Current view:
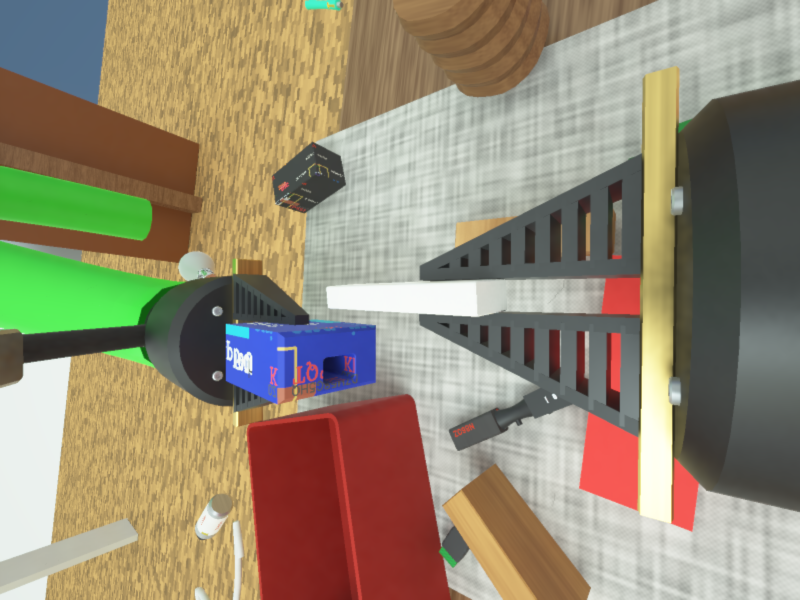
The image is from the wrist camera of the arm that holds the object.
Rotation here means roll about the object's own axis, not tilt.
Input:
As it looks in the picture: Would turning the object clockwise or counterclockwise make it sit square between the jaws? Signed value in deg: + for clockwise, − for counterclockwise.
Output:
+5
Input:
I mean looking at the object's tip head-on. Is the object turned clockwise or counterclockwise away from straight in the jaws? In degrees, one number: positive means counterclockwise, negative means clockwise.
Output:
-5
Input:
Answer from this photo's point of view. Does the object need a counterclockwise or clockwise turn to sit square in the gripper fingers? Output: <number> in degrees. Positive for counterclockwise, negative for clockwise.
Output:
-5
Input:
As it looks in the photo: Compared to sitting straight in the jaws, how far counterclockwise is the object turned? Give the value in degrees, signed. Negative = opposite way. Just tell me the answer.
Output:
+5
